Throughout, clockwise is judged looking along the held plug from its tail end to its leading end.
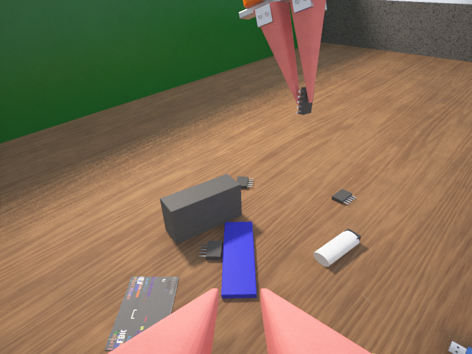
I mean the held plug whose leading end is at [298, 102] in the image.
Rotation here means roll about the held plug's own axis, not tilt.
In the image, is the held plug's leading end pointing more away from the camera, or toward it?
toward
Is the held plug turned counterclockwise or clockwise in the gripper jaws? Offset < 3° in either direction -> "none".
counterclockwise
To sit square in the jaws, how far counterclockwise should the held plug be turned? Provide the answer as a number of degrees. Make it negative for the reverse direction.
-18
